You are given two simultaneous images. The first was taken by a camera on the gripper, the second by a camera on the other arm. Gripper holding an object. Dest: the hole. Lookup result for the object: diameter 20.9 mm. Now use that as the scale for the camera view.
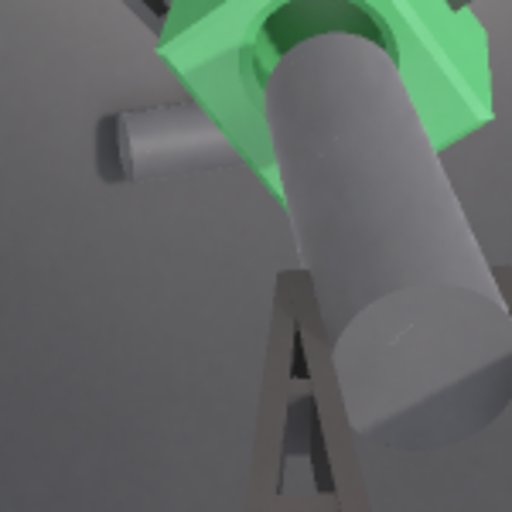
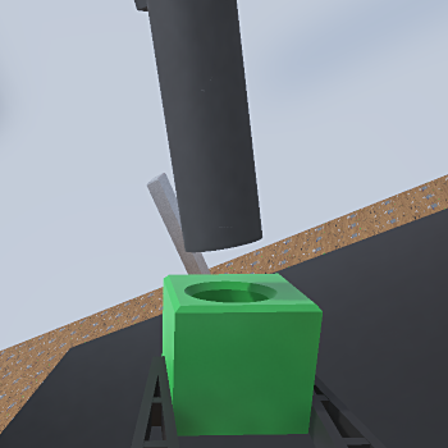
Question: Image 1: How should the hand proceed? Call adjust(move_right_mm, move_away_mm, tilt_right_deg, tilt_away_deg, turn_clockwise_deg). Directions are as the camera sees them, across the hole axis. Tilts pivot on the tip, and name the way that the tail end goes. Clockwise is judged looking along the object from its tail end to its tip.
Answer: adjust(-2.9, 0.2, -10, 5, 0)
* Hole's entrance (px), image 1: [318, 64]
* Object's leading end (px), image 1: [333, 99]
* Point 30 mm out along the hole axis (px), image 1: [306, 151]
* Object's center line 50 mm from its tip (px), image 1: [384, 248]
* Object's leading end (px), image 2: [223, 243]
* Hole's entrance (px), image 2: [230, 291]
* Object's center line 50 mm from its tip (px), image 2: [195, 36]
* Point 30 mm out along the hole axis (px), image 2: [237, 175]
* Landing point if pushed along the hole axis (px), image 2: [220, 289]
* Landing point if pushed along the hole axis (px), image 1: [336, 64]
